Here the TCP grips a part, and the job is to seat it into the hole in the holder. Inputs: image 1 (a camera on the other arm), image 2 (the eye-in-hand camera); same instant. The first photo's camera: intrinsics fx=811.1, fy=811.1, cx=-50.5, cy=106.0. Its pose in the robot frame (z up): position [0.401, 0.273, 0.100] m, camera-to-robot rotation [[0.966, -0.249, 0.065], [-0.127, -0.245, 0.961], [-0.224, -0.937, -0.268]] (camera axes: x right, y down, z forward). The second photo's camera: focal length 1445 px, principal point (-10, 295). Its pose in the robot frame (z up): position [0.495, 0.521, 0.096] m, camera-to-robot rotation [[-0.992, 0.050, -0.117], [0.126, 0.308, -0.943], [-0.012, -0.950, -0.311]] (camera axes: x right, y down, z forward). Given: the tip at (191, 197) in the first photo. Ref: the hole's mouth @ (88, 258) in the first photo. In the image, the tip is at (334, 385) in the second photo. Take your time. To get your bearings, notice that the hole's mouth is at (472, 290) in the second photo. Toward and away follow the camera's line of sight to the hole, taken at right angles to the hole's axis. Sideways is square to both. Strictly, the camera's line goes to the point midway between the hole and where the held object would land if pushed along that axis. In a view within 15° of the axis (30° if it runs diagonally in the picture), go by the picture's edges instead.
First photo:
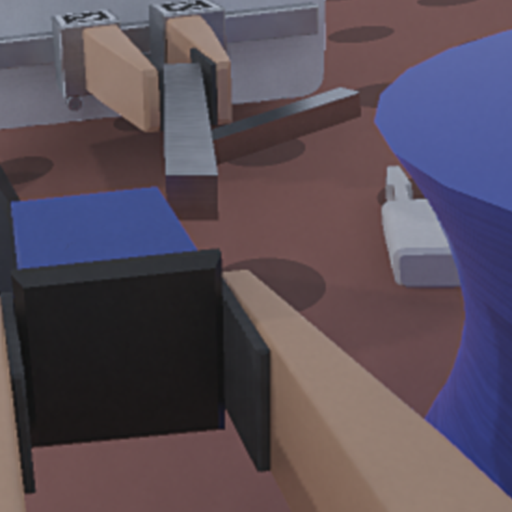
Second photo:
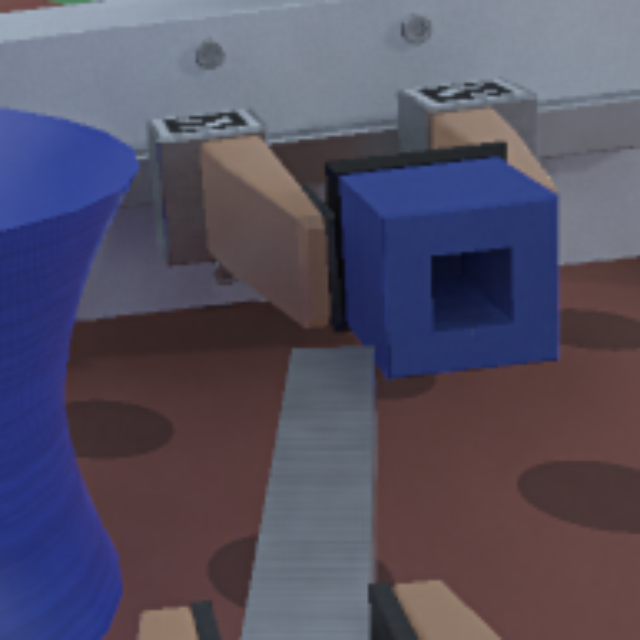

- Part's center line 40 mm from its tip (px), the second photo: (318, 571)
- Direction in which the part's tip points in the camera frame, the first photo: [-0.24, 0.33, -0.91]
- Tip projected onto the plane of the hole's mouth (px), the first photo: (232, 254)
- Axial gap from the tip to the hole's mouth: 19.7 mm
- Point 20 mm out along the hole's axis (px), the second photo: (534, 348)
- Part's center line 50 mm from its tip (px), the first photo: (183, 99)

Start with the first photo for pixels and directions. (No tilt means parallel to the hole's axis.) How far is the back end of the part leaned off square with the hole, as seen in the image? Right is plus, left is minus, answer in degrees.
13°

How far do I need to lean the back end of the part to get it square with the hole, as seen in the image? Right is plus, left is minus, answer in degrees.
-13°
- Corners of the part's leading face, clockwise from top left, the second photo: (291, 348), (373, 346), (377, 421), (296, 422)

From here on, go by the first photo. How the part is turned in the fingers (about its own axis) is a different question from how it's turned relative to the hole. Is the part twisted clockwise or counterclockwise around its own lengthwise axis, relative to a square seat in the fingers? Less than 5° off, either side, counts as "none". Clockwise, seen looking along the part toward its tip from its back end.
none
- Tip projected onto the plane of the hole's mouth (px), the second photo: (296, 323)
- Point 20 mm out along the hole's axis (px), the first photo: (67, 201)
